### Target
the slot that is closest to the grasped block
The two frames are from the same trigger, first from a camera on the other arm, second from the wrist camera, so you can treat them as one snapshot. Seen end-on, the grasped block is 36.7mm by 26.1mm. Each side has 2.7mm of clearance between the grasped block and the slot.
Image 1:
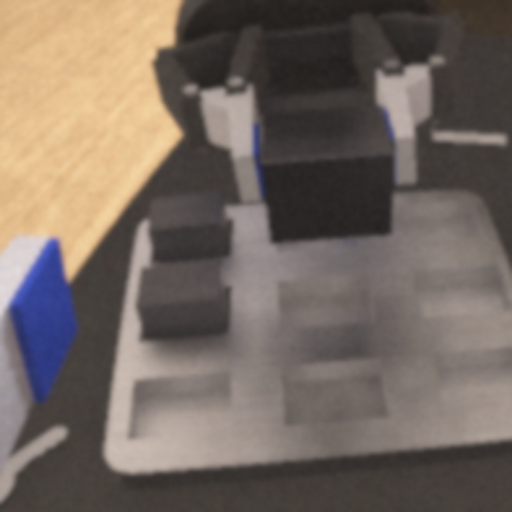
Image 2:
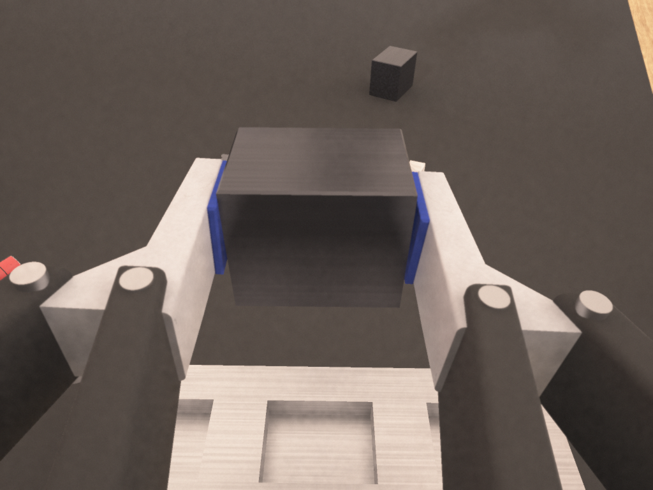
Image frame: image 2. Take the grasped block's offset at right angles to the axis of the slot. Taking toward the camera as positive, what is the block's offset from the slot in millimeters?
-1.8 mm
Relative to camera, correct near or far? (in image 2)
Near
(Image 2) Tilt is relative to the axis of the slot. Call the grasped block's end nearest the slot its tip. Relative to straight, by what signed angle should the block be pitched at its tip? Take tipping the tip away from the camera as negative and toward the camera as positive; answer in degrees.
-3°
